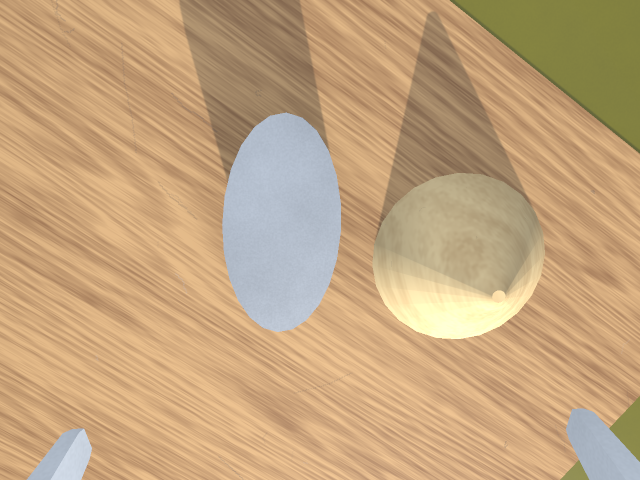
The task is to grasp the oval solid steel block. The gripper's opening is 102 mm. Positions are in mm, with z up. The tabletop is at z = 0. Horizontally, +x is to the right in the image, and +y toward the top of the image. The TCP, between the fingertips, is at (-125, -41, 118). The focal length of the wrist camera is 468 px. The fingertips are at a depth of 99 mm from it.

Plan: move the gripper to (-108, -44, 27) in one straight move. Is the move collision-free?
No

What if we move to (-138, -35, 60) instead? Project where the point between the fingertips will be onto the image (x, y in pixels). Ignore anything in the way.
(283, 302)
